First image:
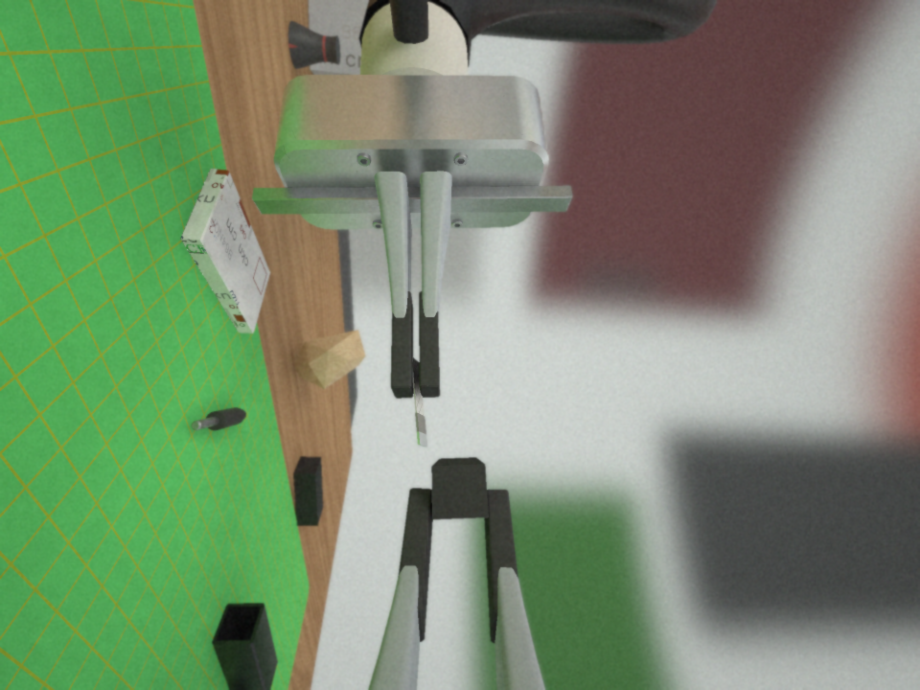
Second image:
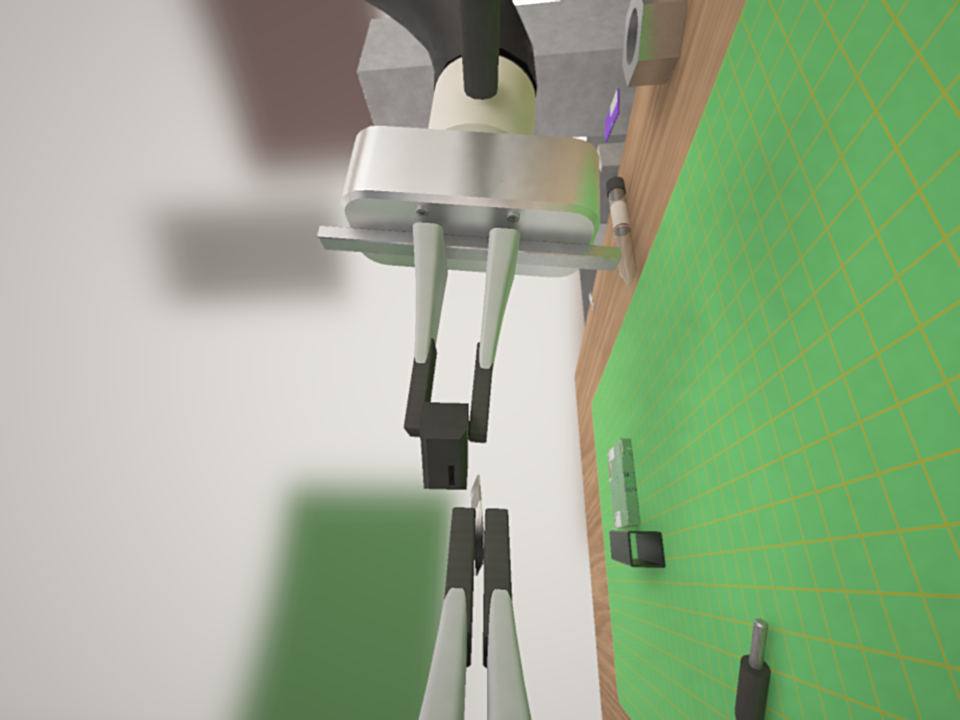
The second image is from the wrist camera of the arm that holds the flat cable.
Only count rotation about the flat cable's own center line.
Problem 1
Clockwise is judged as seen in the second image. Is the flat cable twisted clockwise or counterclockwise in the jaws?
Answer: Clockwise
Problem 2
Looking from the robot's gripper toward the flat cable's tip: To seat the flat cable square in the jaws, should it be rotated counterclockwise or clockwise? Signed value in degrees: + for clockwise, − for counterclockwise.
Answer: -16.1
